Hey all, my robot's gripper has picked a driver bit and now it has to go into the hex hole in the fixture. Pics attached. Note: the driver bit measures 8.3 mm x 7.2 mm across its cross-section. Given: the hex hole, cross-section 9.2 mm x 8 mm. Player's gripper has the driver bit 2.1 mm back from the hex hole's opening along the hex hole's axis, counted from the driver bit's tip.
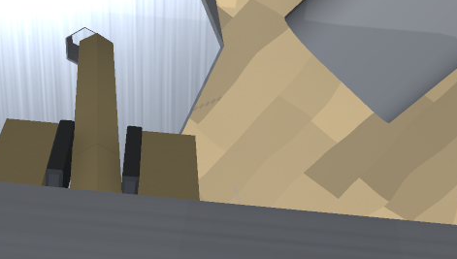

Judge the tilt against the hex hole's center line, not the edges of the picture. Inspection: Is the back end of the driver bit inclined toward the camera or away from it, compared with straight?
The back end is inclined 3° toward the camera.
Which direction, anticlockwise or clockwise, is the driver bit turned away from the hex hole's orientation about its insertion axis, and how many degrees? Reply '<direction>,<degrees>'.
clockwise,5
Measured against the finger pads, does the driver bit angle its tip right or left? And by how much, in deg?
4° left
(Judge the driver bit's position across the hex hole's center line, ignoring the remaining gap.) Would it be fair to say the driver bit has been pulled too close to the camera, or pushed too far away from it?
pulled
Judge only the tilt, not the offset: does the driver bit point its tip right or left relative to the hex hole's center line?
Left
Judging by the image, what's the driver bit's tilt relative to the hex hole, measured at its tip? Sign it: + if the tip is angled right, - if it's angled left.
-4°
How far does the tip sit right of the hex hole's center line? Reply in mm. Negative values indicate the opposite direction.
2.2
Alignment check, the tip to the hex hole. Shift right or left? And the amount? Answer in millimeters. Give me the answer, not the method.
2.2 mm left
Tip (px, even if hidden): (95, 50)
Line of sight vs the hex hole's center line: 22°
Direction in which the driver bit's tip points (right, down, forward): [0.00, -0.39, 0.92]
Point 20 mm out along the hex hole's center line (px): (76, 85)
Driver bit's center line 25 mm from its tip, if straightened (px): (84, 98)
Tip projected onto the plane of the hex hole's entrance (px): (96, 47)
